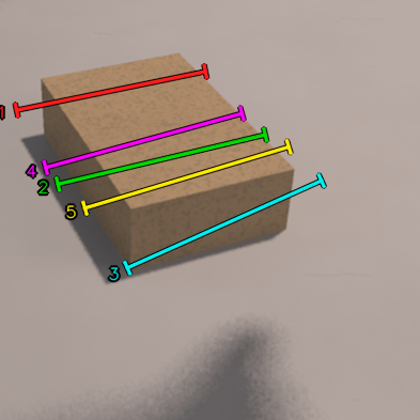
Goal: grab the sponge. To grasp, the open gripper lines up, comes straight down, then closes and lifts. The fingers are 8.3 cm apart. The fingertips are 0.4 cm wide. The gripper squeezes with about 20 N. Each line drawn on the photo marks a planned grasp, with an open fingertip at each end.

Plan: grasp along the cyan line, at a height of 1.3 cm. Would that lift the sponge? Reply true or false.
false
